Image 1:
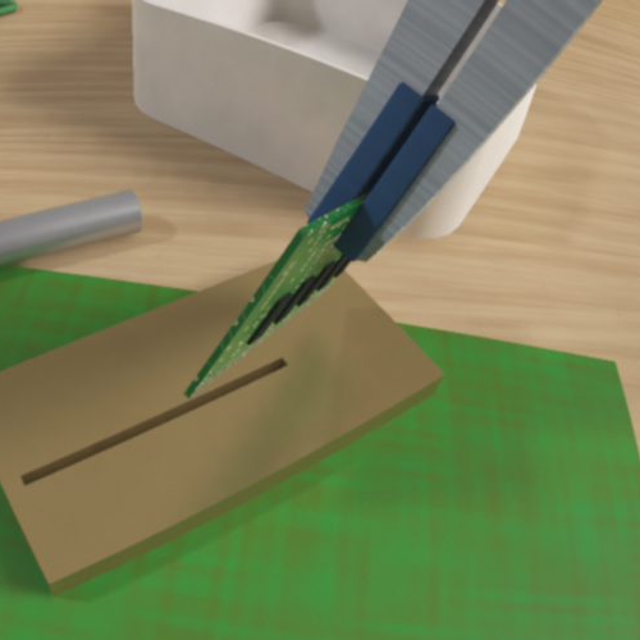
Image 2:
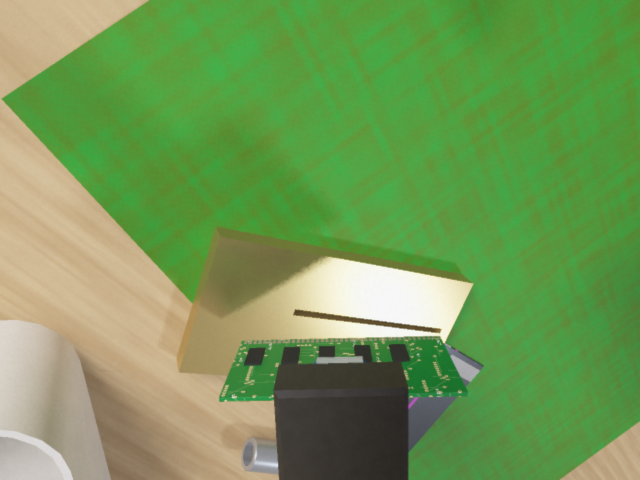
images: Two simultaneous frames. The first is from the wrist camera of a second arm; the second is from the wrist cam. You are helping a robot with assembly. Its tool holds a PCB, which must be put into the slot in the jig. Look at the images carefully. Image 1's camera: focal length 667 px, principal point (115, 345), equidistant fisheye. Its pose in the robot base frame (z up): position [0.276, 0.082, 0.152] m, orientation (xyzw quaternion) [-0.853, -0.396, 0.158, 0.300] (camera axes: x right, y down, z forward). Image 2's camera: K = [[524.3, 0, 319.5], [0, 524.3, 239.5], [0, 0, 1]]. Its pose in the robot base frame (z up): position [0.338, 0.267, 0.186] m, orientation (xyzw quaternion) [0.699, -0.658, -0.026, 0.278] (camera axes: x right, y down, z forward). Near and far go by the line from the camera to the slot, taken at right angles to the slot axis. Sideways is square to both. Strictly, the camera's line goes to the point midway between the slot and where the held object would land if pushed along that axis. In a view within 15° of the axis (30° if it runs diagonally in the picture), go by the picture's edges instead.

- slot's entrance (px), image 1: (162, 418)
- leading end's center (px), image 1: (270, 331)
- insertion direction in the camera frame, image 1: [0.03, 0.64, 0.77]
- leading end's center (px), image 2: (340, 339)
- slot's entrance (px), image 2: (372, 322)
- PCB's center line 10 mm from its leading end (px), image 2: (340, 349)
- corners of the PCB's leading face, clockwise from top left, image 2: (246, 340), (435, 335), (435, 338), (246, 343)
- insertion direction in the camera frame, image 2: [-0.33, -0.42, 0.84]
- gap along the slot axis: 24.1 mm
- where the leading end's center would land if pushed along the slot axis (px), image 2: (321, 308)
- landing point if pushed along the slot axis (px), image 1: (257, 386)

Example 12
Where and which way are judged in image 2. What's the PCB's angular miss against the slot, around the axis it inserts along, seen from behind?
21 degrees counterclockwise

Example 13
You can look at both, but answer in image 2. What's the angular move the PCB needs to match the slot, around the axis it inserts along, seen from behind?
21 degrees clockwise

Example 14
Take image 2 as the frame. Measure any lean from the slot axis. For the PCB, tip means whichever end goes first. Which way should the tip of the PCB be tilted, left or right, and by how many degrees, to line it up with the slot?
Left, 11 degrees

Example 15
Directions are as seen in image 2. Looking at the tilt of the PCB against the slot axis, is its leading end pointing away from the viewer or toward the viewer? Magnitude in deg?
22° away

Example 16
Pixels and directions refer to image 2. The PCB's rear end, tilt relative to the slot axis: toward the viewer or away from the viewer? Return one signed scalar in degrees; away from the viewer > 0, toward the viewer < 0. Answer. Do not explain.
-22

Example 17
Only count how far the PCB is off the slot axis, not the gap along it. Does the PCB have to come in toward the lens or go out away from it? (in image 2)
out

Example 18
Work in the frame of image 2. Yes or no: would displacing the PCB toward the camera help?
No

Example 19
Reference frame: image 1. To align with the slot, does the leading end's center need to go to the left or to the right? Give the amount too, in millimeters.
25.4 mm left

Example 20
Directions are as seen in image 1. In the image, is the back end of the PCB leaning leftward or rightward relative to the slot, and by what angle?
Rightward, 22°
